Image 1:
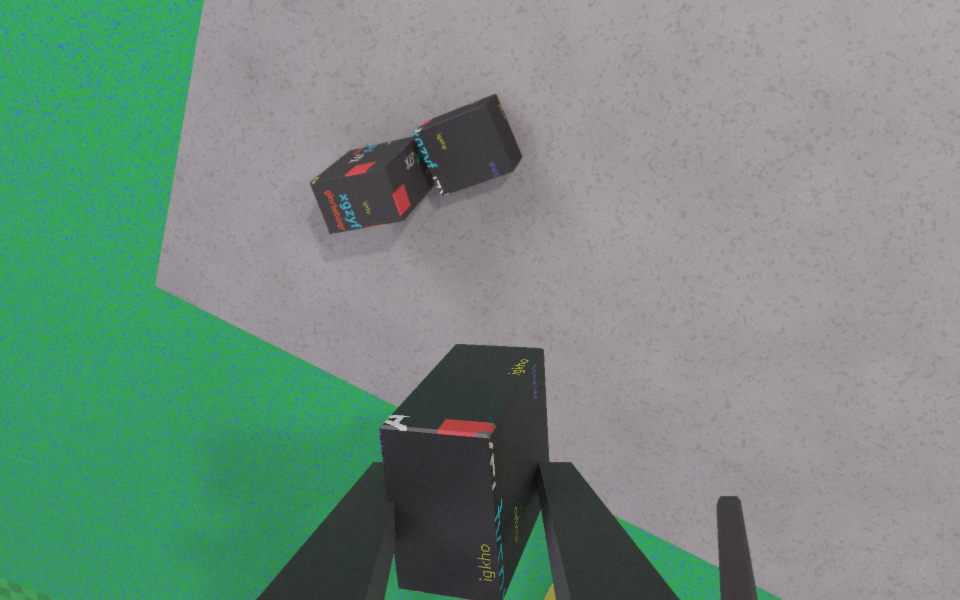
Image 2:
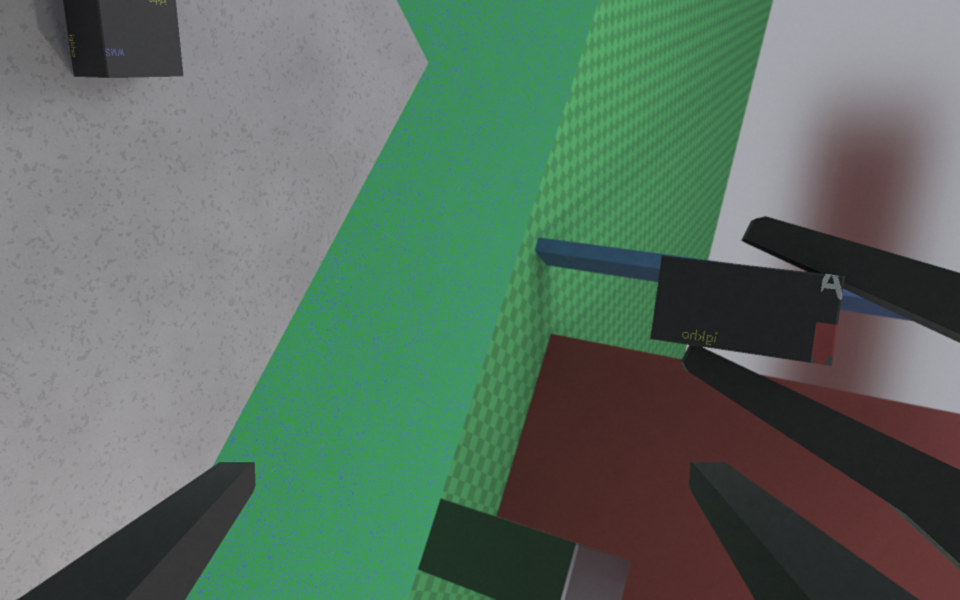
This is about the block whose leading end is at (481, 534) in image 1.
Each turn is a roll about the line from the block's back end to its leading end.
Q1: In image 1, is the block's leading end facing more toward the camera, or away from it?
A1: away

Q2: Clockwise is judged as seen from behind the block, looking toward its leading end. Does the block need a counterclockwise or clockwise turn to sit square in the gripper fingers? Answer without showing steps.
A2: counterclockwise
